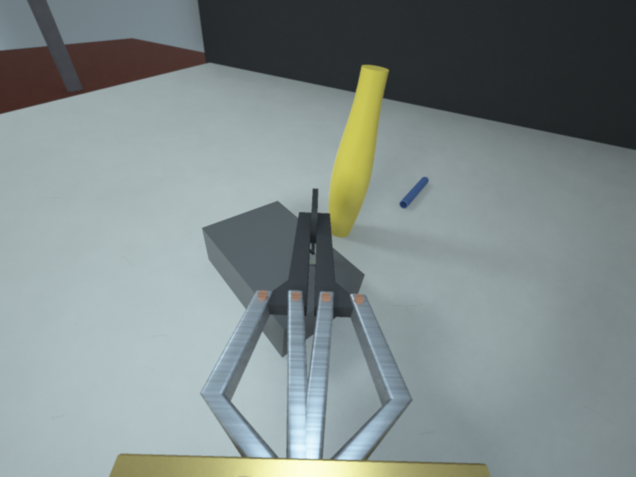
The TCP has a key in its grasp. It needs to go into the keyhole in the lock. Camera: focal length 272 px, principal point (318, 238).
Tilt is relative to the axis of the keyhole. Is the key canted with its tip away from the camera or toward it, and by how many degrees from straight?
Tip away from the camera, 6°
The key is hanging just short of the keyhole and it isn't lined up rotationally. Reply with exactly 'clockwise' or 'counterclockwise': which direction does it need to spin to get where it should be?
counterclockwise
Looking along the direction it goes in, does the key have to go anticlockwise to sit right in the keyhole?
Yes
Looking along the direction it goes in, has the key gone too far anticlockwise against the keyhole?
No
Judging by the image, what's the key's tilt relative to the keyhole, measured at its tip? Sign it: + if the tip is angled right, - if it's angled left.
4°
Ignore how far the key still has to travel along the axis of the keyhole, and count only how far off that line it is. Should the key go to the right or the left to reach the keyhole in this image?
The left
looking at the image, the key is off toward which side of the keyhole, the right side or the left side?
the right side
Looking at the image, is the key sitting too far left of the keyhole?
No
